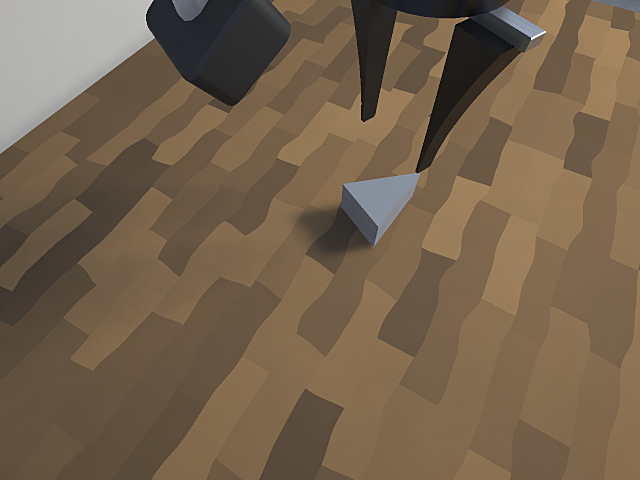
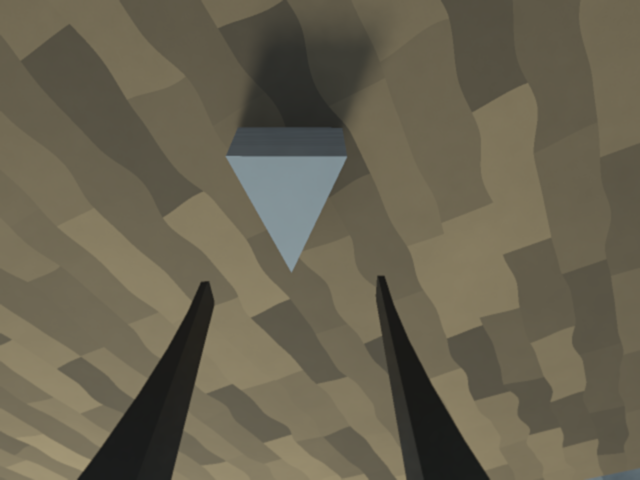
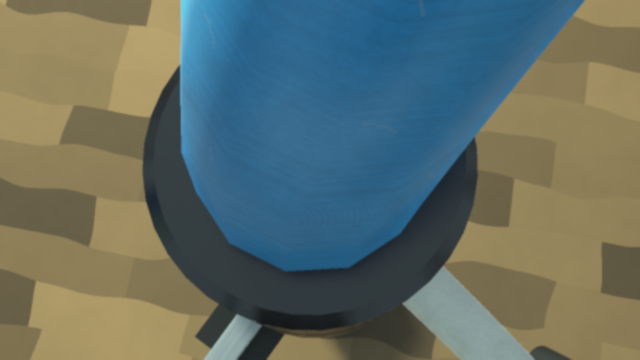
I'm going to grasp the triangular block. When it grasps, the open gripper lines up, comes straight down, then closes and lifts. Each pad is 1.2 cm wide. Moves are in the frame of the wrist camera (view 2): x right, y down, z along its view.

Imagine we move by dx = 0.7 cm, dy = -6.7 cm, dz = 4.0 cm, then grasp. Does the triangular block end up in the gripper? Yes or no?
No

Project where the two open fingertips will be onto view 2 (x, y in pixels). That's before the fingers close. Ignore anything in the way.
(253, 128) and (379, 124)

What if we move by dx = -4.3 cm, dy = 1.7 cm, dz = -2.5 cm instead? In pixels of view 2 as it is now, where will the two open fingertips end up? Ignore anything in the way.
(32, 363) and (234, 356)

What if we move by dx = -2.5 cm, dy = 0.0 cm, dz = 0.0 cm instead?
(137, 291) and (301, 285)

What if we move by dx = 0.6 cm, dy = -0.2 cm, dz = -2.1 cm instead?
(210, 295) and (406, 288)

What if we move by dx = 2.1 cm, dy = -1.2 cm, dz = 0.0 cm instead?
(274, 256) and (438, 250)

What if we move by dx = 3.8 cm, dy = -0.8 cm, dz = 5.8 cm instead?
(322, 258) and (436, 254)

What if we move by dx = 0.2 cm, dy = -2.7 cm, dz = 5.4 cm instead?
(247, 220) and (365, 216)

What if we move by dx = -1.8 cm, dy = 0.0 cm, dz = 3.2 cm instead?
(189, 281) and (322, 276)
